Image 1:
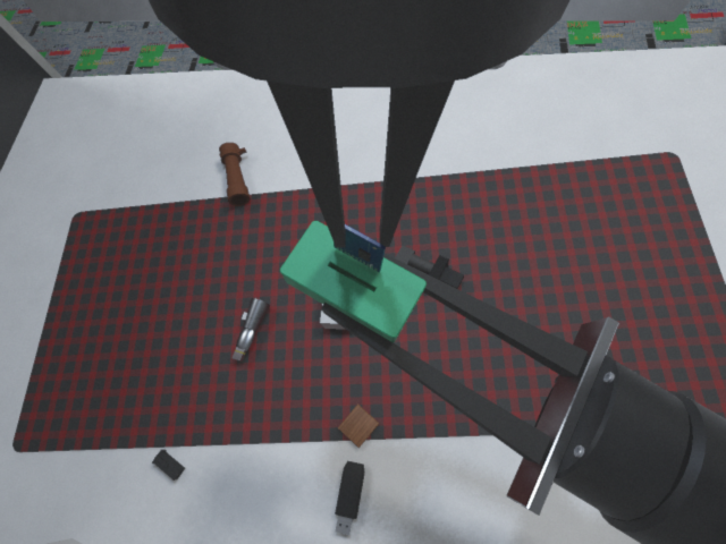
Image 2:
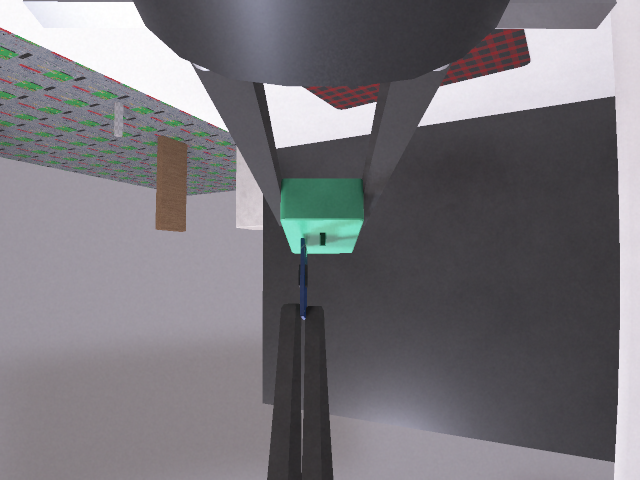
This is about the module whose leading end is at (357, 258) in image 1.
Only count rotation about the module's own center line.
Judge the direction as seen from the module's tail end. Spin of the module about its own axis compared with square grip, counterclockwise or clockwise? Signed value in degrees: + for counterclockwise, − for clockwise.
-30.5

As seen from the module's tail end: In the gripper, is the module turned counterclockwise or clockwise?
clockwise

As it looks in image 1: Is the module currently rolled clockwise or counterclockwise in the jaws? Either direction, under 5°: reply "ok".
clockwise

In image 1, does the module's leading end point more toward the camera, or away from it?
away
